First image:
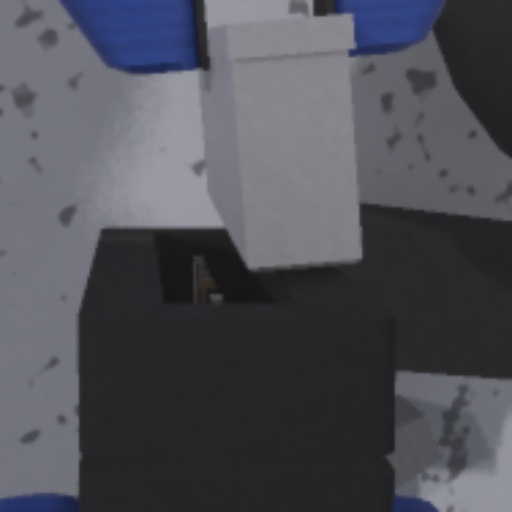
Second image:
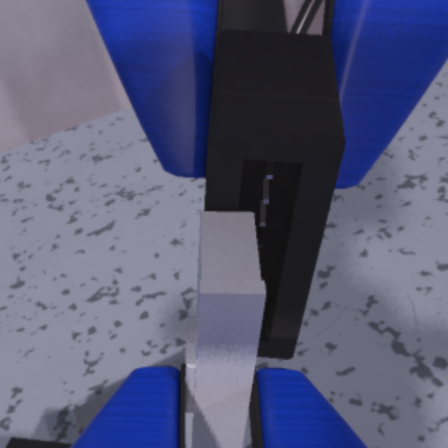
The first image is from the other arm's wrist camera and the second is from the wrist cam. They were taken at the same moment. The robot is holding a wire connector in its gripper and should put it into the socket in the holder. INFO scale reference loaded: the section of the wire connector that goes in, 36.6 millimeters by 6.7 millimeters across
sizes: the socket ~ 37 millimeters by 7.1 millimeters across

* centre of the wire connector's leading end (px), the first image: (269, 224)
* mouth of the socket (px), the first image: (209, 260)
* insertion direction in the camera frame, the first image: [0.00, 1.00, 0.05]
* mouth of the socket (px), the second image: (257, 264)
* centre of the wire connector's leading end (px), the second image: (219, 304)
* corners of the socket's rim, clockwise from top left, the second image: (243, 158), (303, 163), (268, 342), (224, 338)
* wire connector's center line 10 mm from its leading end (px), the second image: (221, 362)
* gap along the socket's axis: 2 mm
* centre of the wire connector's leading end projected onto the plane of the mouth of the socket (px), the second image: (219, 295)
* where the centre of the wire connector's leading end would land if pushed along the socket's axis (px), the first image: (269, 247)
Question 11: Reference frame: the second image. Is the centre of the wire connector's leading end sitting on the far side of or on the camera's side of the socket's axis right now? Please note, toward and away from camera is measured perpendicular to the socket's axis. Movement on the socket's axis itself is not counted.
far side
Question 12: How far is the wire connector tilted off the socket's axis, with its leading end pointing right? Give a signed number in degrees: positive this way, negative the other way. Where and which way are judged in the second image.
-5
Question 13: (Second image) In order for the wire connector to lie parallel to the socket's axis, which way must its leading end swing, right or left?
right
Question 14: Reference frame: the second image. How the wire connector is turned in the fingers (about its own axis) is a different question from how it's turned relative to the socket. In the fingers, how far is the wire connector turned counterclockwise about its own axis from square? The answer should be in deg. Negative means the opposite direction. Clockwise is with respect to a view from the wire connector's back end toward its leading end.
0
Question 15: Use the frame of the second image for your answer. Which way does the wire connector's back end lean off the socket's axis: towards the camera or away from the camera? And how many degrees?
towards, 3°
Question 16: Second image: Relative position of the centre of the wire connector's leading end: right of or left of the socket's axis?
left
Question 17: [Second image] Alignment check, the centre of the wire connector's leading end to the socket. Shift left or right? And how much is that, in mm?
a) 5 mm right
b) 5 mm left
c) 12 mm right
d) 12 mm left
a
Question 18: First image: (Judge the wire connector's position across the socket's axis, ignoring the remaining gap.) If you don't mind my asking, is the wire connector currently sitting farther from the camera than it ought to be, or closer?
farther
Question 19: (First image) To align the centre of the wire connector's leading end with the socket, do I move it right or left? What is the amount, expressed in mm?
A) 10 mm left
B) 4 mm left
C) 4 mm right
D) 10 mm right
B
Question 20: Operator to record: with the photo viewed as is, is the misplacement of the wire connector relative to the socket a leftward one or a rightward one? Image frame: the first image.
Rightward
